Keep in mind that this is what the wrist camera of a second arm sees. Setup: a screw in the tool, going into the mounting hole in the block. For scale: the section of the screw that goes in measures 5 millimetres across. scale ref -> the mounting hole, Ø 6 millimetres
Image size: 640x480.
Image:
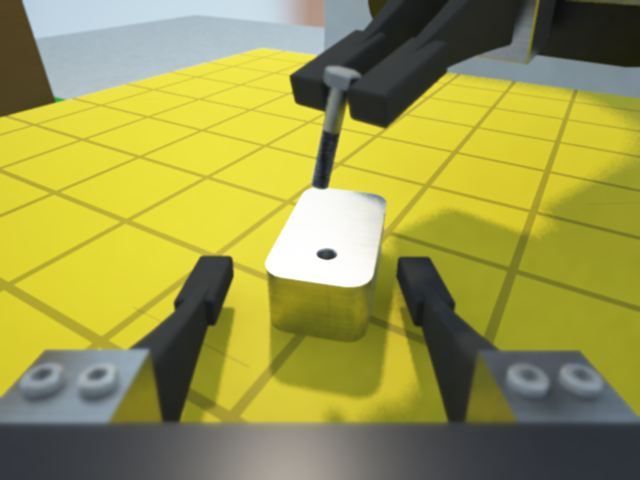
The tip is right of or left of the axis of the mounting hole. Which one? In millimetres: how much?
left, 2 mm
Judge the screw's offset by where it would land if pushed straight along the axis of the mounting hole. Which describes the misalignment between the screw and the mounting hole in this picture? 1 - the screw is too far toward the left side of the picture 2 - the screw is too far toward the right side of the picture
1
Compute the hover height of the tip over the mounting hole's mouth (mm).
23 mm
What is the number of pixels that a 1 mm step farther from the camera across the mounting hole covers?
2.0
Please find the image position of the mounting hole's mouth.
[326, 253]
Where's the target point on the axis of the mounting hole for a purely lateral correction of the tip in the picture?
[328, 185]
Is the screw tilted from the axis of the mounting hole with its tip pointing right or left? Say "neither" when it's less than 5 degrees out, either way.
left
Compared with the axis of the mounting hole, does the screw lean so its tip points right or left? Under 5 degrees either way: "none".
left
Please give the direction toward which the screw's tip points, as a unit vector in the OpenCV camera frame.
[-0.19, 0.83, 0.53]
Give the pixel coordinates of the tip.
[319, 186]
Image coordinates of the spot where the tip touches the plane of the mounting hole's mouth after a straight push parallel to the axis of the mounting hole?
[319, 254]
